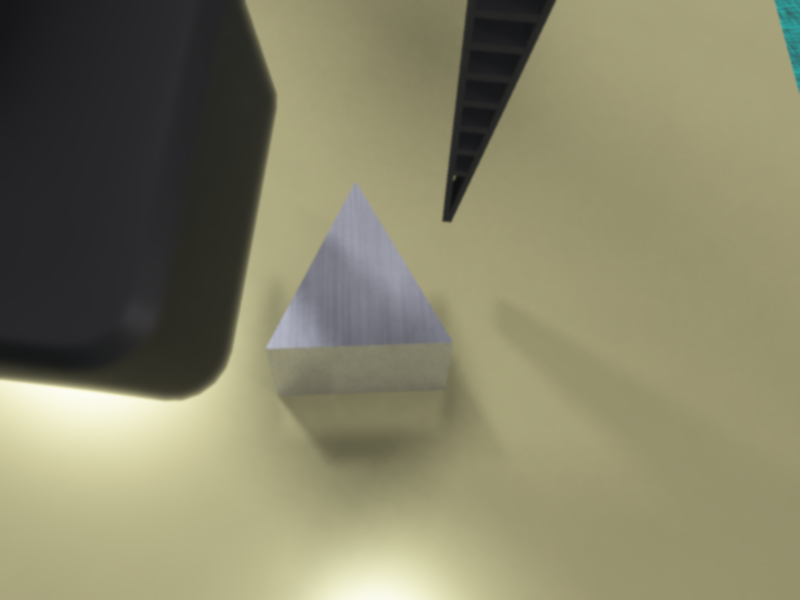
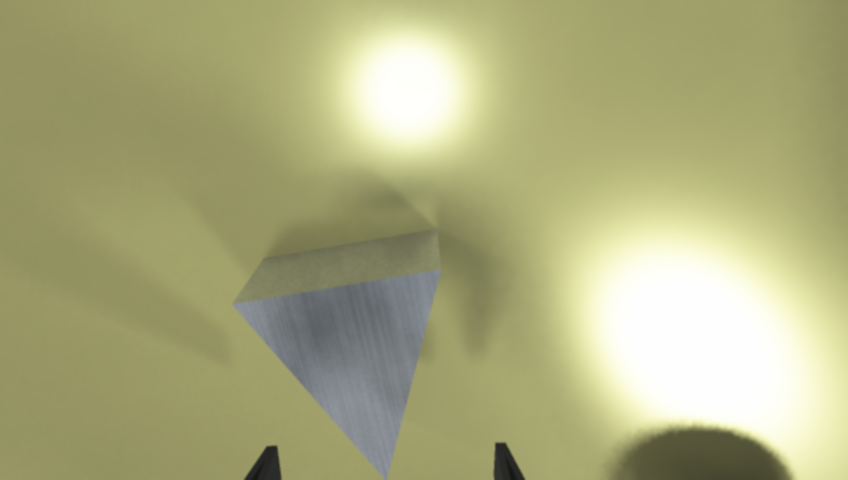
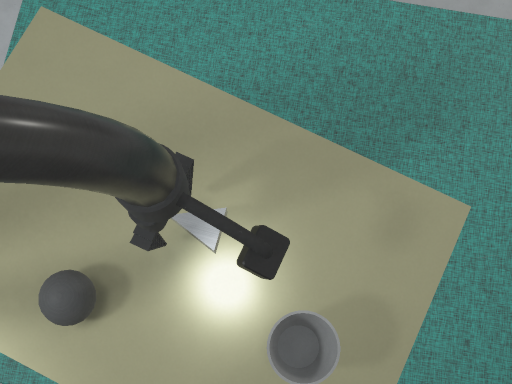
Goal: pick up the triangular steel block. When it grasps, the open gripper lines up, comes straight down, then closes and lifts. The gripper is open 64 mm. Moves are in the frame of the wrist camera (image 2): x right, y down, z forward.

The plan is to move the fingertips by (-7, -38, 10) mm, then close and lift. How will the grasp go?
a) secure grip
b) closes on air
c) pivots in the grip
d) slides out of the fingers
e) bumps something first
a

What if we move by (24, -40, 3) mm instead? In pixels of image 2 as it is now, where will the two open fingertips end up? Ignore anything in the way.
(361, 327) and (572, 325)

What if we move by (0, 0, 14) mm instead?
(291, 444) and (488, 441)
